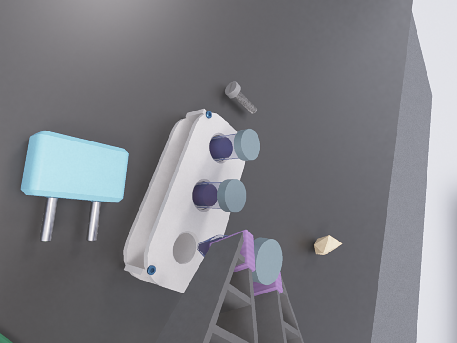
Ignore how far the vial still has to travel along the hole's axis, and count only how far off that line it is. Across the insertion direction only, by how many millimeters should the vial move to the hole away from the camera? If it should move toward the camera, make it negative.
+7.7 mm
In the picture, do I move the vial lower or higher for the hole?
Move it lower in the picture.
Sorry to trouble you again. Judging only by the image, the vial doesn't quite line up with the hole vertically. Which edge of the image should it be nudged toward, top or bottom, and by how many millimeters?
Bottom, 2.1 mm
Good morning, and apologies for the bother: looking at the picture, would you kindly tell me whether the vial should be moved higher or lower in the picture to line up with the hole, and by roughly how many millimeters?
Lower, by 2.1 mm
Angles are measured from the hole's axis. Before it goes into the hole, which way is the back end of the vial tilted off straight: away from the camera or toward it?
The back end is tilted 2° toward the camera.
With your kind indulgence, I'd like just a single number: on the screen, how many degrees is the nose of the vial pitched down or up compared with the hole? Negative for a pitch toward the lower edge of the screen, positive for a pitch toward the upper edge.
+2°
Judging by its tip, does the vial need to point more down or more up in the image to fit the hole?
down
